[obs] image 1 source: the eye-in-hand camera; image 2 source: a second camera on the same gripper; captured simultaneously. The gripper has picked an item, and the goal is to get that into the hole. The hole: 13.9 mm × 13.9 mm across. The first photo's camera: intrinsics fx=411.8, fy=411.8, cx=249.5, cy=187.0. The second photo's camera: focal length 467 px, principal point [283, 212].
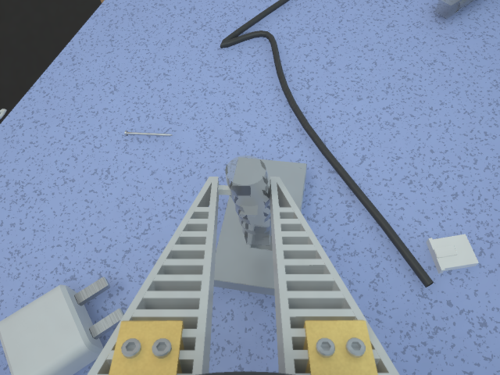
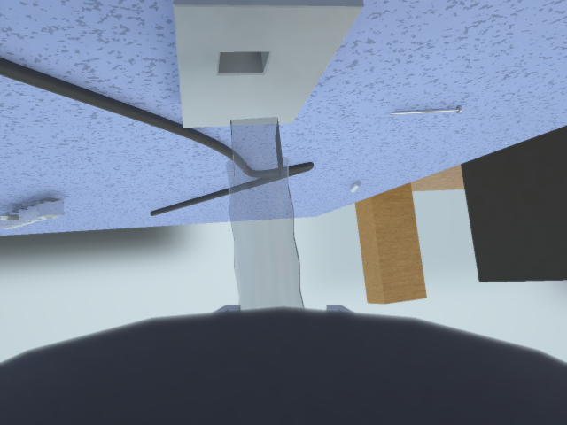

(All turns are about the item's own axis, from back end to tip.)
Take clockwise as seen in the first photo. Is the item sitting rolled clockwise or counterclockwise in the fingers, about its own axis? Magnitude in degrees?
clockwise, 5°
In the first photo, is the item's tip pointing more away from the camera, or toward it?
away
